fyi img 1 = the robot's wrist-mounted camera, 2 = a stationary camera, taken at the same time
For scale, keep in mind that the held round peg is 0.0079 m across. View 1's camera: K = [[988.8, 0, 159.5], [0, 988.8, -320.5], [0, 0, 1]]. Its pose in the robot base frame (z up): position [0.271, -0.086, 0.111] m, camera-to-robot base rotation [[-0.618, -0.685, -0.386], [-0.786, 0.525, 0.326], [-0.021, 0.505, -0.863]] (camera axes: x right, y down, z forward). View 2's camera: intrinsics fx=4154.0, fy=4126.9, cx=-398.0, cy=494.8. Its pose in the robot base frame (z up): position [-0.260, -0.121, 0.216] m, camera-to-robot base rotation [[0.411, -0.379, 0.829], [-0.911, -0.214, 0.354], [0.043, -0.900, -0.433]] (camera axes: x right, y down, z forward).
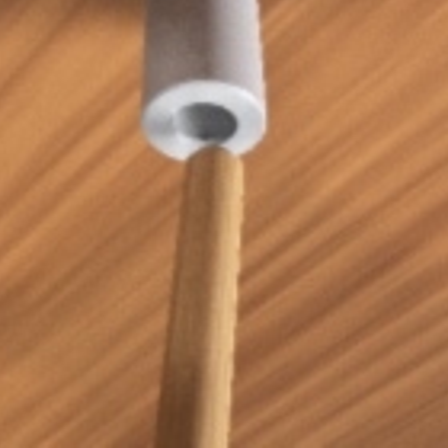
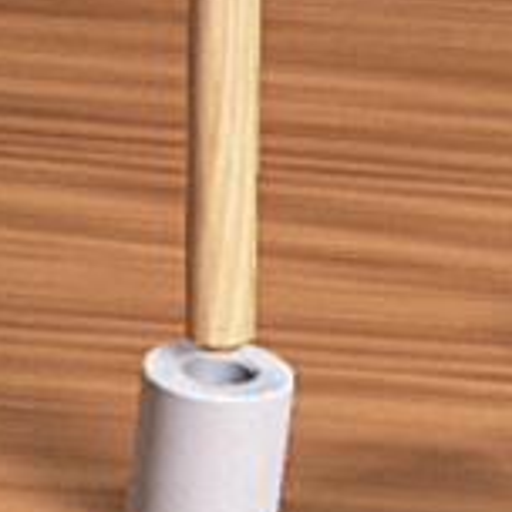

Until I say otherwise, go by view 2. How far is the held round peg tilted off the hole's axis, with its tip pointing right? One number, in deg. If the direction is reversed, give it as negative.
6

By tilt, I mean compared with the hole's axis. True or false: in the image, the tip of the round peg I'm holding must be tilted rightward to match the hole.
False

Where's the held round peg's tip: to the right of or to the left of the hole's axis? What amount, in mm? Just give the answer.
0 mm

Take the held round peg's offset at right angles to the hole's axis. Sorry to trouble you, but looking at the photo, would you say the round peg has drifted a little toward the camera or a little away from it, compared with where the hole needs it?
toward

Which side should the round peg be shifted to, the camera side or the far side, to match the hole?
The far side, 2 mm.

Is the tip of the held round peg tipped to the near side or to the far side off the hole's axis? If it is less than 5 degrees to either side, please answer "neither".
neither

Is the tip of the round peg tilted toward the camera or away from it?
toward
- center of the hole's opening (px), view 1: x=203, y=125
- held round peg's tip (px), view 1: x=215, y=156
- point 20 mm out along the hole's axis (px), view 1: x=205, y=272
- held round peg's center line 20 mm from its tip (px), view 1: x=201, y=313
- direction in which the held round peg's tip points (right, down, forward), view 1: [0.13, -0.53, 0.84]
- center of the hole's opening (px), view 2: x=218, y=367
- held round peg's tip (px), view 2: x=219, y=346
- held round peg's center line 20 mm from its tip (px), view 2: x=221, y=179
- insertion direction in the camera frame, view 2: [-0.04, 0.90, 0.43]
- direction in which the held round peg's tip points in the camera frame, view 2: [0.04, 0.93, 0.36]
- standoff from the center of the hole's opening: 4 mm
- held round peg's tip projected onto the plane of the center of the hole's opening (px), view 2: x=215, y=375
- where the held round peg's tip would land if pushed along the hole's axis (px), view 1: x=214, y=132

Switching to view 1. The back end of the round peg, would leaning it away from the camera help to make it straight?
No

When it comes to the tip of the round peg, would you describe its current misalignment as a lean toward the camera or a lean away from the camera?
Toward
